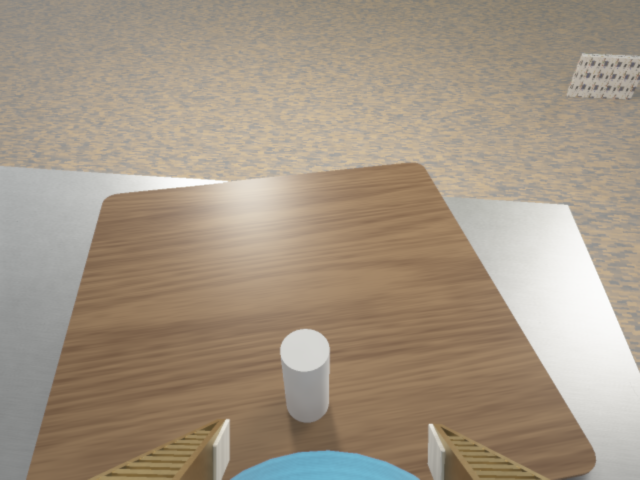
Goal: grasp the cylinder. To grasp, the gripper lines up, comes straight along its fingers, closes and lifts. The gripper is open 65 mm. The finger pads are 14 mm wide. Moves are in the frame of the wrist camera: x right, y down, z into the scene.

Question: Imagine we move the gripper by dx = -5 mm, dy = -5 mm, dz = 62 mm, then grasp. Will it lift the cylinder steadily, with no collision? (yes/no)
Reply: no

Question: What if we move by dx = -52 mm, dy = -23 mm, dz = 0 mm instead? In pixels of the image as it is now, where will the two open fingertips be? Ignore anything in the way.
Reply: (70, 368) and (267, 372)

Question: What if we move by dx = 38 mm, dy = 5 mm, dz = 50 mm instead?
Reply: (339, 402) and (489, 405)

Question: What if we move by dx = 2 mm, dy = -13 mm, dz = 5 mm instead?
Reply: (238, 394) and (430, 398)

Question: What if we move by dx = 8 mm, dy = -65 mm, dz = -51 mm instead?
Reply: (219, 244) and (519, 248)
